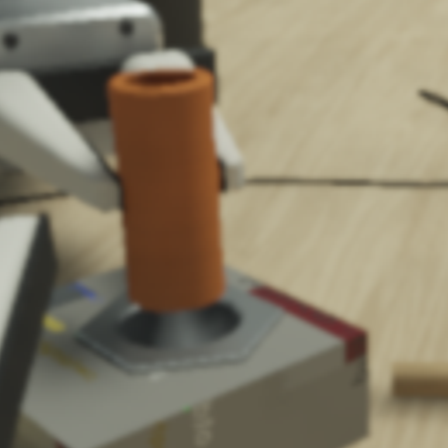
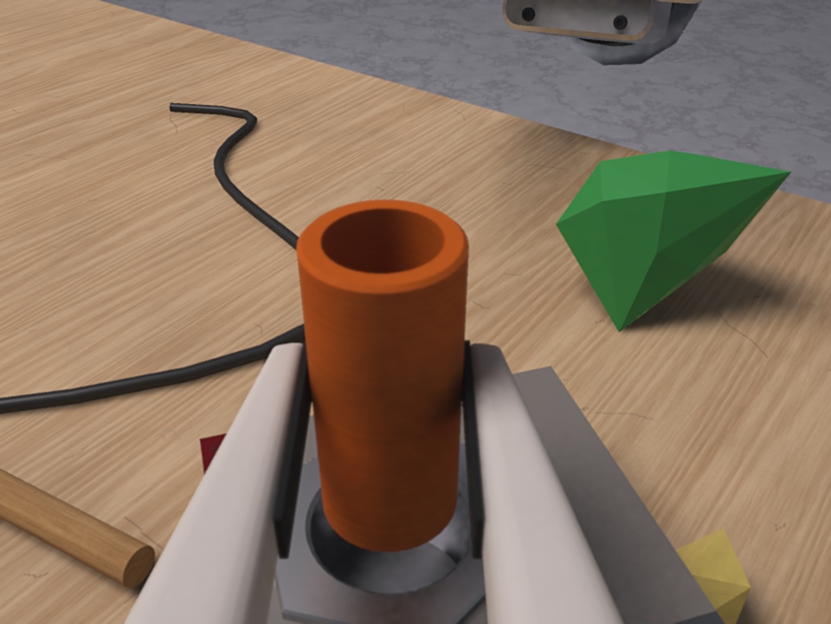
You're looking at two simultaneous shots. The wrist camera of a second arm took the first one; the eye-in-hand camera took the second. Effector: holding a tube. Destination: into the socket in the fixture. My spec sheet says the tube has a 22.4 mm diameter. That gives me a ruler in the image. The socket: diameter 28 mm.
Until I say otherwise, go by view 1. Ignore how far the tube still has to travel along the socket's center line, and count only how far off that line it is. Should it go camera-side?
Yes.
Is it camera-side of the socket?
No.
